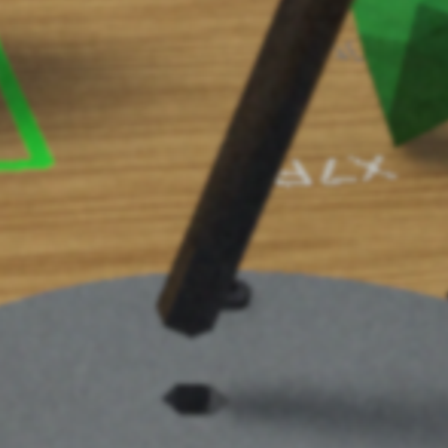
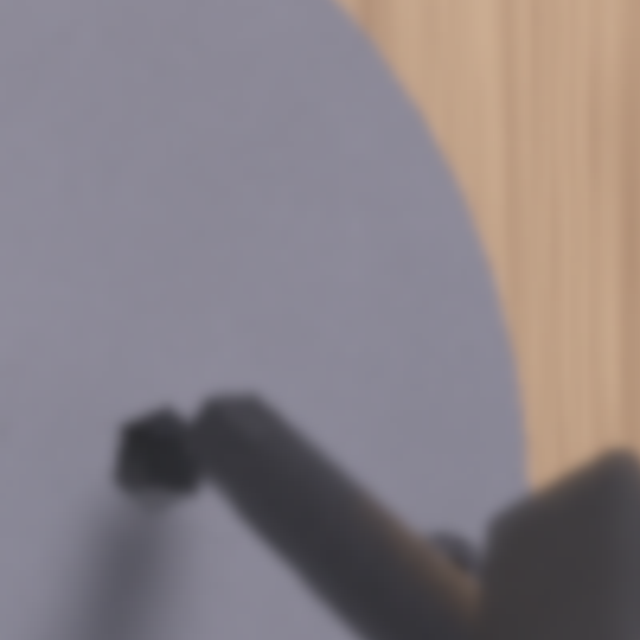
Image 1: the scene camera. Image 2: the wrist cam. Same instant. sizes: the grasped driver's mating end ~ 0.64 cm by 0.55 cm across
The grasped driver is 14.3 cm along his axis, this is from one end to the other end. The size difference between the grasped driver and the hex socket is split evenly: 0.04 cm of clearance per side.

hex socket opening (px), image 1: (195, 399)
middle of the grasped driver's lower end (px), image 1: (182, 321)
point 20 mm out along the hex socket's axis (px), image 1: (207, 224)
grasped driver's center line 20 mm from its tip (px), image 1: (250, 157)
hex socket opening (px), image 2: (160, 459)
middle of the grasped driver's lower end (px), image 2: (228, 435)
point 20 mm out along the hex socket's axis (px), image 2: (312, 474)
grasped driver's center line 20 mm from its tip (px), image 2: (335, 536)
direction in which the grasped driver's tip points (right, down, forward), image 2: [-0.41, -0.27, 0.87]
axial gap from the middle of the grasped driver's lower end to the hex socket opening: 0.94 cm
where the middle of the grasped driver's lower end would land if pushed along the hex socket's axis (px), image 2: (160, 429)
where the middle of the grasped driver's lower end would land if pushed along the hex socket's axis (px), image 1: (177, 400)

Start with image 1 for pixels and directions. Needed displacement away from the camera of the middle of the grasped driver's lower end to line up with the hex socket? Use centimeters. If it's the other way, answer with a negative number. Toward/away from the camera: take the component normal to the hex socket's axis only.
0.05

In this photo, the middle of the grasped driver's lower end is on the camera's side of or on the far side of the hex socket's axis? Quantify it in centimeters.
0.05 cm to the camera's side

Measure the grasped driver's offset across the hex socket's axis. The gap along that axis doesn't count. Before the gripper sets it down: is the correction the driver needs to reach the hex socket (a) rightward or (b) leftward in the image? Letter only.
a

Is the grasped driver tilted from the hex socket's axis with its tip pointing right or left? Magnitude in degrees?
16.0° left

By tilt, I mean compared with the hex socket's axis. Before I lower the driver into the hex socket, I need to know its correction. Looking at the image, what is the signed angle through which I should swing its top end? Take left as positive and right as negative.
16.0°

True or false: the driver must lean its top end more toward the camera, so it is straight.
False

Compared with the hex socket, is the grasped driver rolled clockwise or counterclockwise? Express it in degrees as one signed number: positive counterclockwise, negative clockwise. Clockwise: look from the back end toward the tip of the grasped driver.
-14.7

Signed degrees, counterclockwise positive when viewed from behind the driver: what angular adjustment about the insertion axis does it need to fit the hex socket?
+14.7
